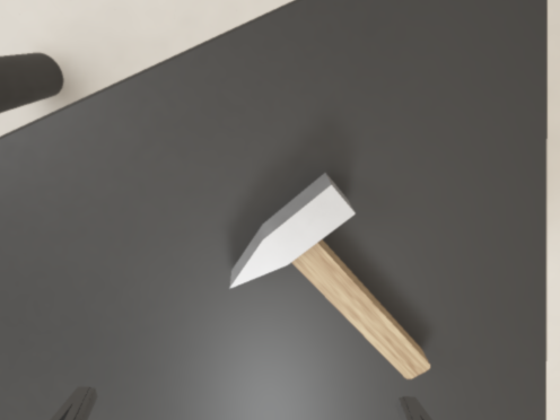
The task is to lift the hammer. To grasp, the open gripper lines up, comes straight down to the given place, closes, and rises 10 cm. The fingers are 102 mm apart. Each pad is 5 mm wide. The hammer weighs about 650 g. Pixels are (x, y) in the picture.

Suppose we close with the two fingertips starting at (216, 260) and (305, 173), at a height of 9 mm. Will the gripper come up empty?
Yes.
